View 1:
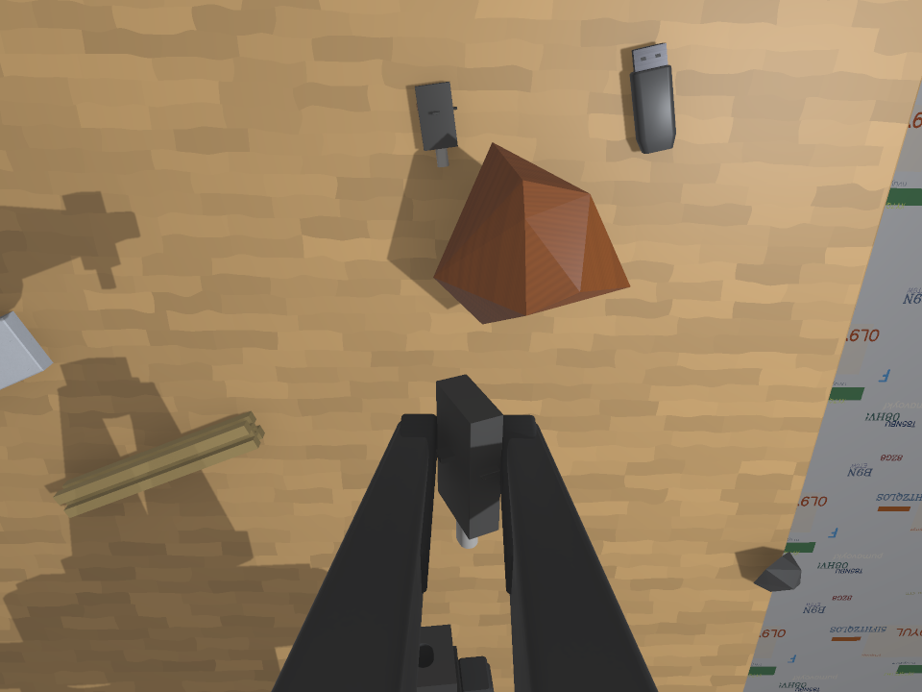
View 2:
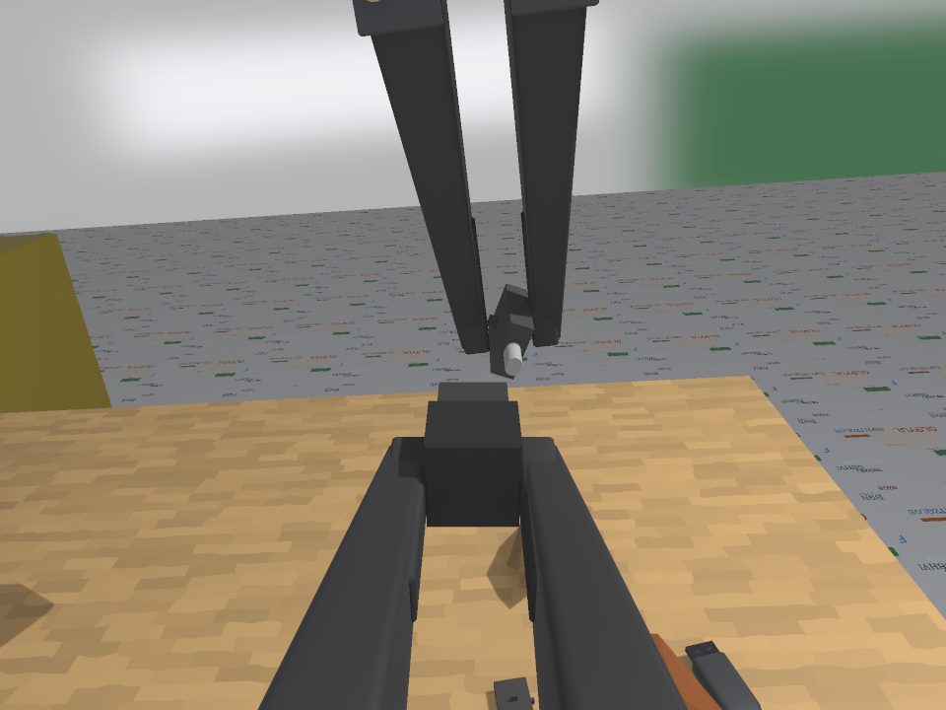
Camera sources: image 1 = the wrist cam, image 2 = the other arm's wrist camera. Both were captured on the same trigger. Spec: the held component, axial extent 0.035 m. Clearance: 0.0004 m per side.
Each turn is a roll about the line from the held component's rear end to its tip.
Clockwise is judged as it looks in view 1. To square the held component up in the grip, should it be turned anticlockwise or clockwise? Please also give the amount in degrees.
26 degrees clockwise

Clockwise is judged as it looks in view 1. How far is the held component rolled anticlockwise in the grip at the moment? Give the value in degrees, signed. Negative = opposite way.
26

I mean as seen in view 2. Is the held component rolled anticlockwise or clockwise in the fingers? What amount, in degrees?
26 degrees clockwise

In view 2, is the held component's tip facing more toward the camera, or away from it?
Toward
